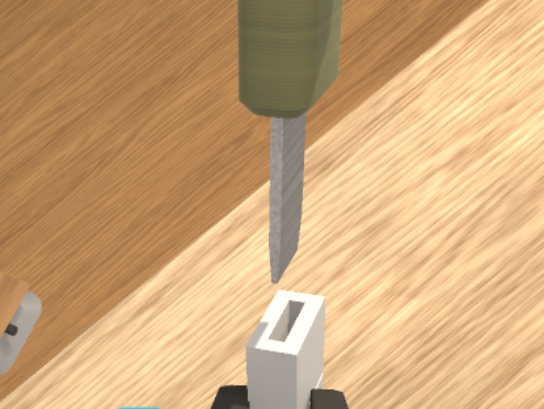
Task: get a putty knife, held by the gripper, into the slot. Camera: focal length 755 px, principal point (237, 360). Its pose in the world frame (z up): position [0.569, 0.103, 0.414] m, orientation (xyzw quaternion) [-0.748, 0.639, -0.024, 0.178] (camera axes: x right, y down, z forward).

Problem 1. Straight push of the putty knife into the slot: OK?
Not yet. Shift the putty knife 5.2 mm away from the camera. Then guide it straight in.
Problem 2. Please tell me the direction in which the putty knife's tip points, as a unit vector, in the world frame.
[-0.60, 0.04, -0.80]
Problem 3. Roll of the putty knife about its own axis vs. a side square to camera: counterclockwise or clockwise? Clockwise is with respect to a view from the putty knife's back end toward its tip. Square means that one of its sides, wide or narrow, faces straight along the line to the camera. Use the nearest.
clockwise
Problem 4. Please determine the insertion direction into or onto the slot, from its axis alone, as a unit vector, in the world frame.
[-0.60, 0.00, -0.80]
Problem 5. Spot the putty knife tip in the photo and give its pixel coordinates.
(284, 266)
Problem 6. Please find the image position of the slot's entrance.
(287, 320)
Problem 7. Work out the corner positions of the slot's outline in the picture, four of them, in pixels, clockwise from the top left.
(289, 300), (305, 302), (284, 342), (267, 339)
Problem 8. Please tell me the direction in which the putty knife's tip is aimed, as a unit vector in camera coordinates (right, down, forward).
[0.01, 0.80, 0.60]
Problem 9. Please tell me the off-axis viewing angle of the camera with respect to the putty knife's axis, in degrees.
60°
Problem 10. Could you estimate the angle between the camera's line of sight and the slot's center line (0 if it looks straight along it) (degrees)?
57°
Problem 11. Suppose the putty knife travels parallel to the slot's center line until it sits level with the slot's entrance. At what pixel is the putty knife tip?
(285, 334)
